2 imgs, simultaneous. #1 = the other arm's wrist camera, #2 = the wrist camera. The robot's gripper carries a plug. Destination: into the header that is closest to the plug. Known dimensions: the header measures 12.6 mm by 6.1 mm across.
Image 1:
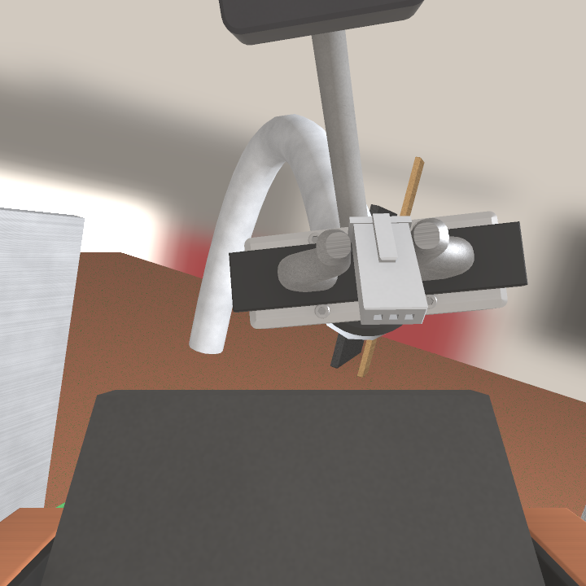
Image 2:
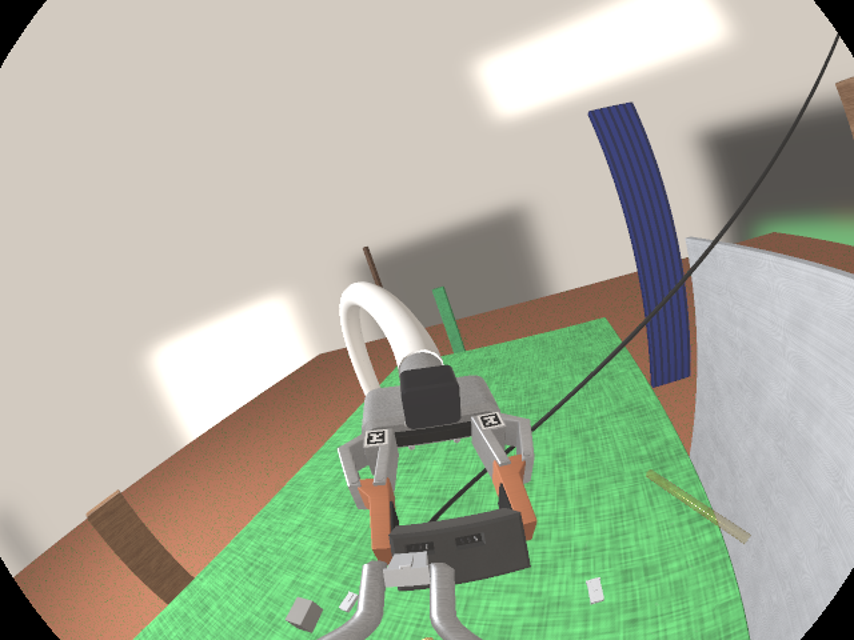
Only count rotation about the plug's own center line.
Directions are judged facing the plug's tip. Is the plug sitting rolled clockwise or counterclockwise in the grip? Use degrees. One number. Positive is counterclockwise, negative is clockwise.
-7
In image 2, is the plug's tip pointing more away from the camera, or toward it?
away
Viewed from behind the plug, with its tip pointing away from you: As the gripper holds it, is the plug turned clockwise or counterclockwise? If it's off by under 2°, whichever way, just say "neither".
counterclockwise
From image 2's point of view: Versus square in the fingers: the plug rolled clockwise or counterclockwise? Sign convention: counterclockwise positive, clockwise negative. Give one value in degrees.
7
